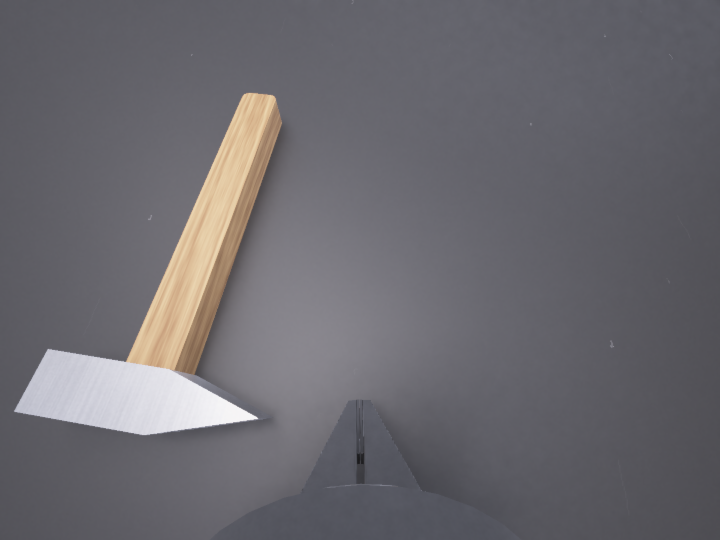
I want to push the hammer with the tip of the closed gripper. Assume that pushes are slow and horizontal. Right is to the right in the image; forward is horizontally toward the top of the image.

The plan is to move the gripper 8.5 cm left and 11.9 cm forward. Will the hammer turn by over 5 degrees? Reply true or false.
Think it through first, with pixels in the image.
The push goes from (359, 403) to (199, 161).
In the image, it goes mostly up.
The center of mass is at (150, 371).
The push's line passes right of the center of mass.
Pushing up, right of the center of mass, turns it counterclockwise.
Answer: true

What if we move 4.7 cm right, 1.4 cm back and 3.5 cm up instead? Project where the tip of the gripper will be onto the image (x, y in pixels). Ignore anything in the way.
(537, 457)
